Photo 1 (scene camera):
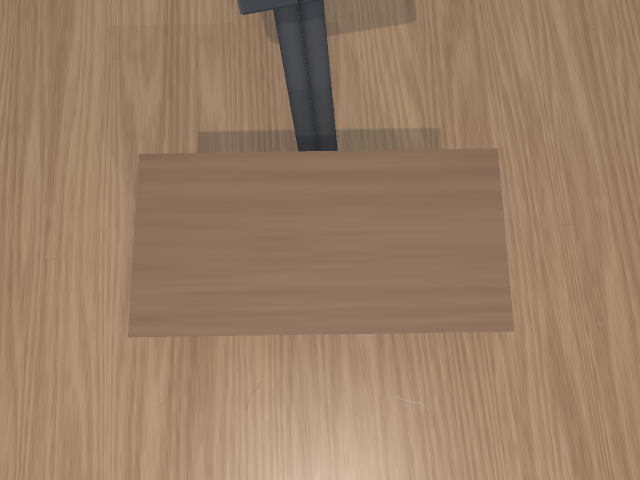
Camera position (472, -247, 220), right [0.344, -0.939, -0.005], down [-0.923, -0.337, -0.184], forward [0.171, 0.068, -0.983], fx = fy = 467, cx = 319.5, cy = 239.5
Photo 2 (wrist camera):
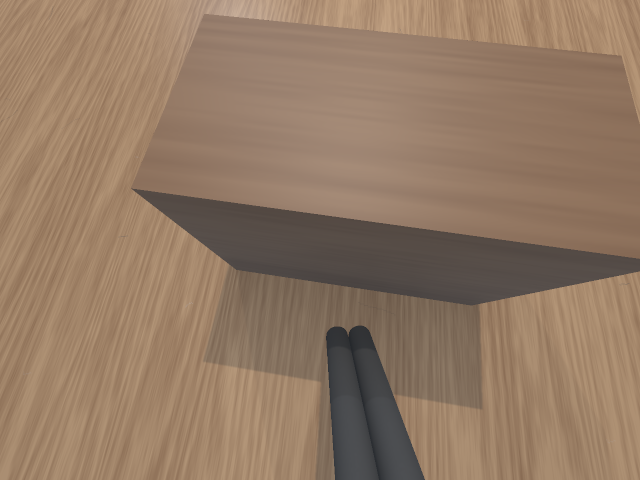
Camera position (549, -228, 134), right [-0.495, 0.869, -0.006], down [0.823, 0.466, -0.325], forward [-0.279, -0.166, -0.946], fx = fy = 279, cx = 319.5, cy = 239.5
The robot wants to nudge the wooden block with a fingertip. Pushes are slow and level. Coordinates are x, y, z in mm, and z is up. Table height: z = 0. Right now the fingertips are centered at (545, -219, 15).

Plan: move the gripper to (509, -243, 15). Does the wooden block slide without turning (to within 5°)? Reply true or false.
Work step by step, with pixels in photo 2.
The push goes from (348, 337) to (336, 237).
In photo 2, it goes mostly up.
The center of mass is at (370, 195). Projected to the push's height, it's at (361, 221).
The push's line passes left of the center of mass.
Pushing up, left of the center of mass, turns it clockwise.
Answer: false

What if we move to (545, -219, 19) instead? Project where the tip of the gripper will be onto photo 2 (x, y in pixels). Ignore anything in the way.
(348, 337)

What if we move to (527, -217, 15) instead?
(372, 300)
